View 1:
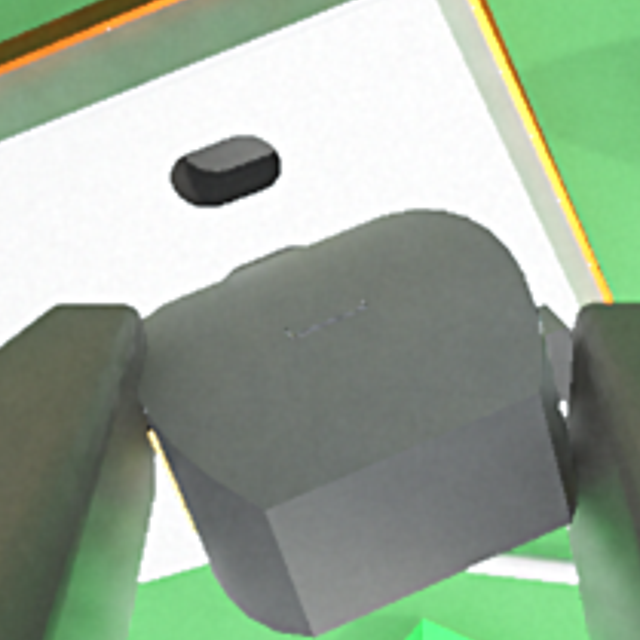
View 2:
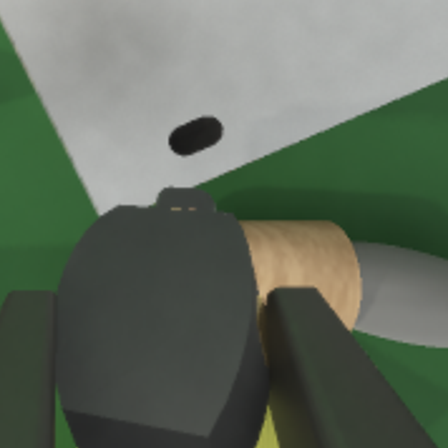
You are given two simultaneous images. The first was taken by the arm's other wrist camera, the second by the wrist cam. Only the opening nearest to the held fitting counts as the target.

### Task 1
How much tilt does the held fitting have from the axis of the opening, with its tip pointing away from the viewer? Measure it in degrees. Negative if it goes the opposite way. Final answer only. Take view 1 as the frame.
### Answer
17
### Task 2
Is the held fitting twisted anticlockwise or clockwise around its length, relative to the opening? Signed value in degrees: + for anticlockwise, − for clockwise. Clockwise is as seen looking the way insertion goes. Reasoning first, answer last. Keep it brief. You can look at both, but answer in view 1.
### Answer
Across its tip, its midline runs from [220, 302] to [323, 260]
Matched to the opening, that would run from [224, 310] to [319, 252]
So it's rolled about 11° clockwise
So: -11
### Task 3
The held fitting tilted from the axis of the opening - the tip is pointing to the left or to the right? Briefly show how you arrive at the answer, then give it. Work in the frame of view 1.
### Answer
Tip at [271, 281]
30 mm back along its center line: [395, 471]
If it were straight, that would be at [236, 567]
The difference has a component of 138.6 px to the right
At about 15.48 px/mm, that's 138.6 / 15.48 = 9.0 mm
Its tail end leans asin(9.0 / 30) = 17° that way, so its tip points to the left
So: Left
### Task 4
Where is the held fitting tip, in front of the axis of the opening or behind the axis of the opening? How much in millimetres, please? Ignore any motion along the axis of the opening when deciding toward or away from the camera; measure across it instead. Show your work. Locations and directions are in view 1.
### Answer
View 1: tip at [271, 281], opening at [225, 172]
View 2: tip at [186, 199], opening at [195, 136]
Let g be the gap along the axis, d the offset away from view 1's camera, and s the offset to the right in view 1
s ≈ 5.2 mm
In view 1 it looks 7.9 mm out along the axis: 0.57 g + 0.82 d - 0.03 s = 7.9
In view 2 it looks 8.4 mm out along the axis: 0.58 g - 0.69 d - 0.42 s = 8.4
Solving: g = 16.4 mm, d = -1.6 mm
So: In front, 1.6 mm
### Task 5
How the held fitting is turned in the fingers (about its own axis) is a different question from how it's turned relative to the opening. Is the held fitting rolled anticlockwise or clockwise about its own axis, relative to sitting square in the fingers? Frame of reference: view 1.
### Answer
Anticlockwise
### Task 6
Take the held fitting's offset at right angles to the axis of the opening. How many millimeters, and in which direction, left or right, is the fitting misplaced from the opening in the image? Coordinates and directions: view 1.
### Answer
5.2 mm, right
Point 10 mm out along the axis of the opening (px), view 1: [213, 239]
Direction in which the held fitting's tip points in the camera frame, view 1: [-0.31, -0.44, 0.84]
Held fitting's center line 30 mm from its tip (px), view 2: [150, 398]
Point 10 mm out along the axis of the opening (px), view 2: [209, 170]
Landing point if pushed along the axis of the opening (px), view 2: [167, 139]
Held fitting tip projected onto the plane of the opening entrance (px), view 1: [286, 167]
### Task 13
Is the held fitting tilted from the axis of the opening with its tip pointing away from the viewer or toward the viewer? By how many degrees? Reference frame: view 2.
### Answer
Toward, 6 degrees
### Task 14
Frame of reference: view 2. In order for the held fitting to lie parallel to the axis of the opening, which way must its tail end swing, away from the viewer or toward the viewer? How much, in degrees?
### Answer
Toward, 6 degrees
